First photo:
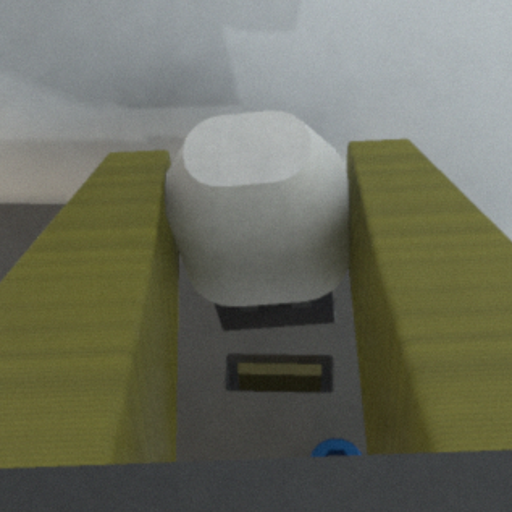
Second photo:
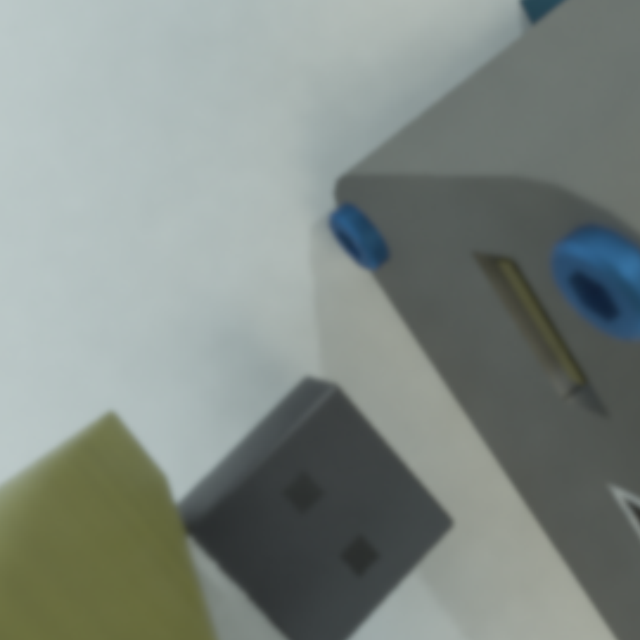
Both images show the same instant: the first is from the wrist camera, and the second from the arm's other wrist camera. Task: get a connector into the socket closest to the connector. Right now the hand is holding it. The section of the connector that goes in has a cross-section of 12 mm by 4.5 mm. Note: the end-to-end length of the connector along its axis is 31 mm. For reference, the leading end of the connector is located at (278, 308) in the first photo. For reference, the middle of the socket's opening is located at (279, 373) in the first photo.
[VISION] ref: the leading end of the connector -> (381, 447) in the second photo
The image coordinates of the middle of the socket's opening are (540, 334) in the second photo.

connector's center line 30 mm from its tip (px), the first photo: (248, 156)
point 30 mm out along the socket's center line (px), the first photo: (276, 222)
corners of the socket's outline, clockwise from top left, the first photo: (226, 353), (333, 355), (333, 393), (224, 391)
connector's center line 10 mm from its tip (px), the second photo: (266, 566)
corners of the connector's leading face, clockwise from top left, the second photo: (306, 372), (336, 380), (459, 524), (421, 505)
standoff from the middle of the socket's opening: 0.012 m
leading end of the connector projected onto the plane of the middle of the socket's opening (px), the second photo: (524, 330)
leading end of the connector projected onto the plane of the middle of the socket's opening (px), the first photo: (279, 359)
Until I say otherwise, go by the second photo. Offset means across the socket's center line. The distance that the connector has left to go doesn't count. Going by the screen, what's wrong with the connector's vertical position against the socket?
It's high
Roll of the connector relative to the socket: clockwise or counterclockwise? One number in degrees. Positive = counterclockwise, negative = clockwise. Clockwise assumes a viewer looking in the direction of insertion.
+3.7
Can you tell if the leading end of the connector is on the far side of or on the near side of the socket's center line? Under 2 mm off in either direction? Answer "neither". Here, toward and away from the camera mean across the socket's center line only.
neither
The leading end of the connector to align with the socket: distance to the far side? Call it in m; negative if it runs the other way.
-0.002
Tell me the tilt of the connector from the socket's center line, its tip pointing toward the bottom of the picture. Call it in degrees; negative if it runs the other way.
-6.4
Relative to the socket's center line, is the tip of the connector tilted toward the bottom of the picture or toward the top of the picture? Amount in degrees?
up, 6.4°
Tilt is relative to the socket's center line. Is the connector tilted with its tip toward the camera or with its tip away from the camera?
It's tilted 3.3° with its tip away from the camera.
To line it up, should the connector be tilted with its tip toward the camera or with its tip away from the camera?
Tilt it 3.3° with its tip toward the camera.
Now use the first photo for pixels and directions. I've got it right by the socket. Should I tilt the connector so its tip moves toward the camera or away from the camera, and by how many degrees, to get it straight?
Tip toward the camera, 5.9°
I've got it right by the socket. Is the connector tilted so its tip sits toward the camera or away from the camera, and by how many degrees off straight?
Tip away from the camera, 5.9°
